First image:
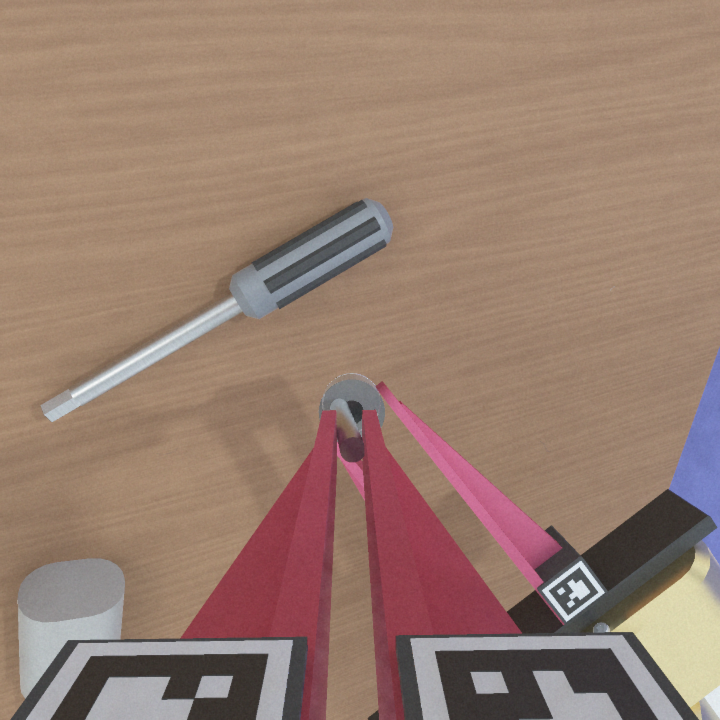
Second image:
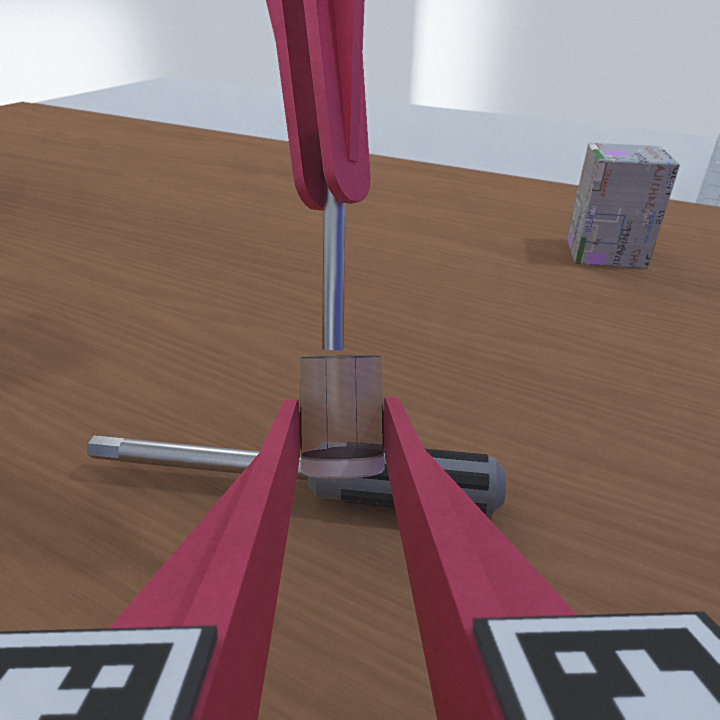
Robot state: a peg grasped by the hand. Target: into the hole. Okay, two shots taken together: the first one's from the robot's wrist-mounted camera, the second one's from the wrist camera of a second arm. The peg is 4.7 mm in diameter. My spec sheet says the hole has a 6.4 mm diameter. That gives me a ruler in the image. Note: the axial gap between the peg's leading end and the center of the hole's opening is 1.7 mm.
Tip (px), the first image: (339,407)
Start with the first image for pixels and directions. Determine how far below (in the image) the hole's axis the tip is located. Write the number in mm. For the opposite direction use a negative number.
-1.5
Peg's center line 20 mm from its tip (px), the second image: (333,256)
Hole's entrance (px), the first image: (351,412)
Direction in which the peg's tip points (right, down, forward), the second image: [-0.01, 1.00, 0.05]
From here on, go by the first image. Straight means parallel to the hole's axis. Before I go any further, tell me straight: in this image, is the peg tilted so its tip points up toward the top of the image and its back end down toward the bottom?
Yes
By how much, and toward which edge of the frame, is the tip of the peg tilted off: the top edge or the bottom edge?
2° toward the top edge
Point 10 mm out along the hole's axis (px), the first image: (352,418)
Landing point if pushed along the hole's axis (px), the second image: (332,357)
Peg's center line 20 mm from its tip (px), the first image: (343,421)
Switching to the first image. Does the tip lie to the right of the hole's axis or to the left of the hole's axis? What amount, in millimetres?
3.3 mm left
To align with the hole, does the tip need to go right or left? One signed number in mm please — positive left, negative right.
-3.3
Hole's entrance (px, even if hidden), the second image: (340,357)
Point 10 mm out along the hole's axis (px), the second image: (339,309)
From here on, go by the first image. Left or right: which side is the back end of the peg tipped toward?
Right
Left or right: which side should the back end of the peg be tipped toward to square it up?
Left
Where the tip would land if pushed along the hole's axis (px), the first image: (339,406)
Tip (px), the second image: (332,349)
